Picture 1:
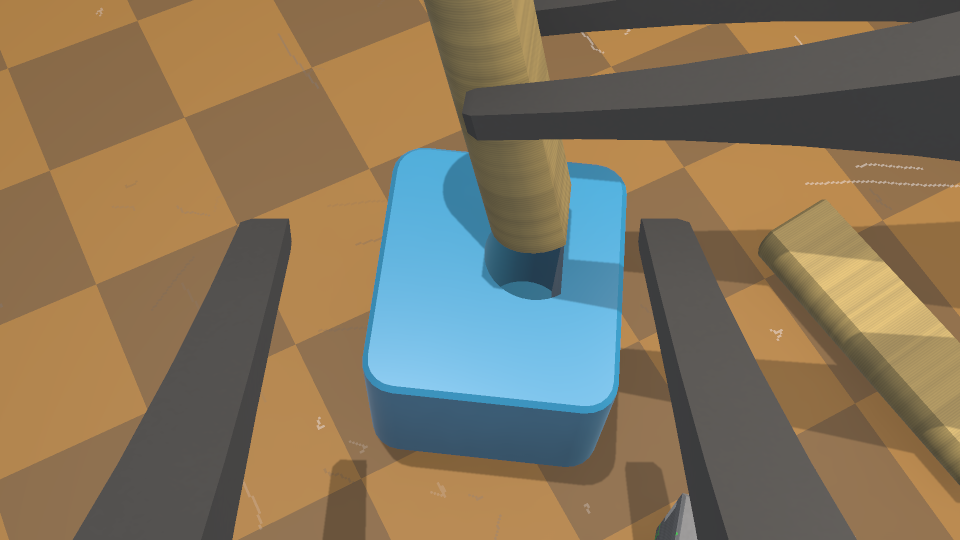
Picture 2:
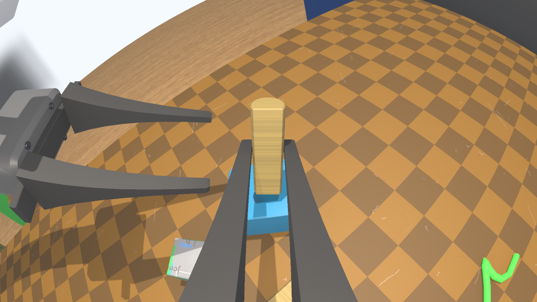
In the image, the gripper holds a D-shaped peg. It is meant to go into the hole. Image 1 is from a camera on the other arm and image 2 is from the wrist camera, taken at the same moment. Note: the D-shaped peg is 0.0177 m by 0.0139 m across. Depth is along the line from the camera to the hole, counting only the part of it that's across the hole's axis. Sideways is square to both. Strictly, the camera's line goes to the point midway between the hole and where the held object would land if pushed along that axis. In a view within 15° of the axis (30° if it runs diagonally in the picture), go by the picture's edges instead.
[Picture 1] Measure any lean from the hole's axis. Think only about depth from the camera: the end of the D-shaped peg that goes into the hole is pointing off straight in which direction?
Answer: Toward the camera

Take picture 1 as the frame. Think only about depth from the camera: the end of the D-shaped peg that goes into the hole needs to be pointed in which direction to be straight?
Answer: Away from the camera

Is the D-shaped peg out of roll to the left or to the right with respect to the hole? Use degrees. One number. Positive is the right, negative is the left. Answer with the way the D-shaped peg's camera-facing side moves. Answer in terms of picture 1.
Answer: 0

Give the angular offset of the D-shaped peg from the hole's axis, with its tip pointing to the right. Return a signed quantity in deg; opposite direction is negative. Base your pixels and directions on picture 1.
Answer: +16

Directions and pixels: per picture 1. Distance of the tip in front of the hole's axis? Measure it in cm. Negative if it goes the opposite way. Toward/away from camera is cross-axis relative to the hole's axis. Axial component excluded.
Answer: -0.31
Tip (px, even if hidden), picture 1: (540, 218)
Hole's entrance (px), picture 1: (534, 254)
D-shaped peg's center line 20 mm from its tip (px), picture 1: (519, 131)
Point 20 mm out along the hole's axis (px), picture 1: (543, 197)
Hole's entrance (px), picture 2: (266, 195)
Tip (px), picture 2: (267, 189)
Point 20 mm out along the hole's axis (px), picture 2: (258, 180)
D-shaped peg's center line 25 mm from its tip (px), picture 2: (267, 159)
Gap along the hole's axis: 0.78 cm
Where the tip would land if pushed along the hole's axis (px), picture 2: (270, 194)
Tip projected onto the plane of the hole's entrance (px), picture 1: (537, 239)
